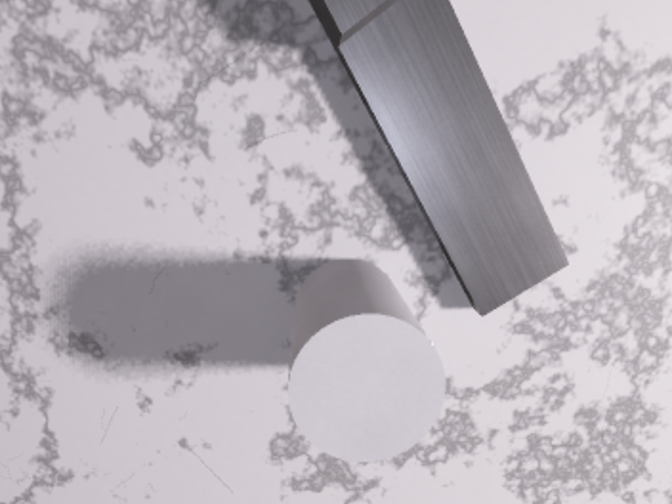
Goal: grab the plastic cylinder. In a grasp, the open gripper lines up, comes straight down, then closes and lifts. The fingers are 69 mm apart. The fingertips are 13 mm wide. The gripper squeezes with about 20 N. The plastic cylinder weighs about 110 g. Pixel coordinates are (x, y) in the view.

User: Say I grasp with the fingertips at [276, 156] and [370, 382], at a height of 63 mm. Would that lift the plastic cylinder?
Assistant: No.
